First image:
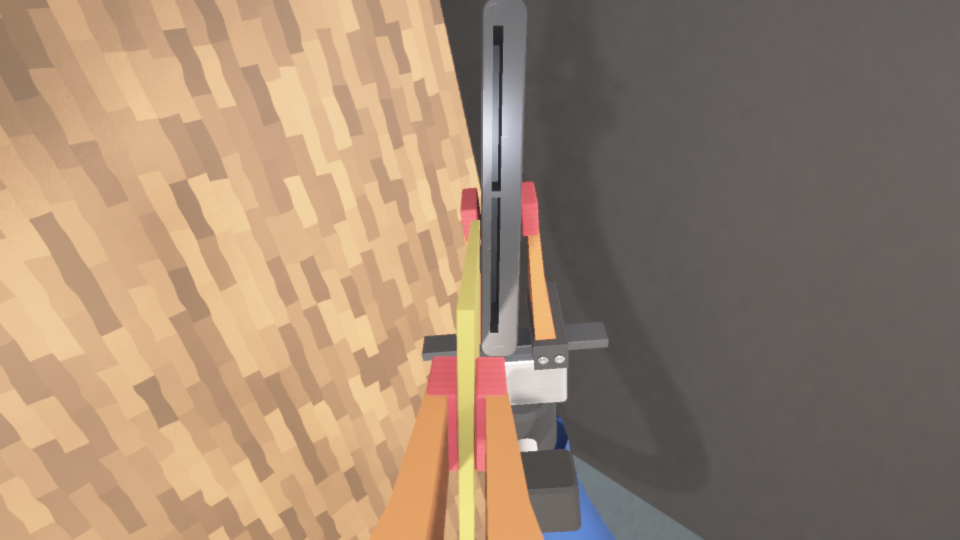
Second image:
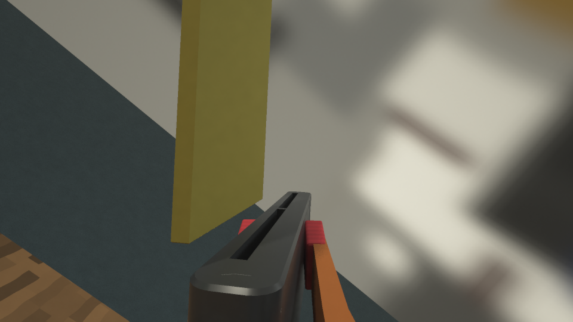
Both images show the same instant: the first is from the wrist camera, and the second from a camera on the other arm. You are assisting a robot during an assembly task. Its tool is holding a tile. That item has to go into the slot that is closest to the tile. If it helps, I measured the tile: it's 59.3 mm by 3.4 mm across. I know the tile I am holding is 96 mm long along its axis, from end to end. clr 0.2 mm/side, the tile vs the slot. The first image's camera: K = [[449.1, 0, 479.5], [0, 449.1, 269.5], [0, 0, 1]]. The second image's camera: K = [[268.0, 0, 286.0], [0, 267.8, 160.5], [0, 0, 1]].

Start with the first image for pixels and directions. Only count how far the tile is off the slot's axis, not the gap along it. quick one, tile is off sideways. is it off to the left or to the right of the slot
to the left

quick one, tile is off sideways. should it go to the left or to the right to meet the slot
to the right

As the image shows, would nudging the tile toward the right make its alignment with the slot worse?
No

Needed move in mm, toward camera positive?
8.0 mm

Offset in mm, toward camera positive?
-8.0 mm

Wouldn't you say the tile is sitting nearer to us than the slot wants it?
No
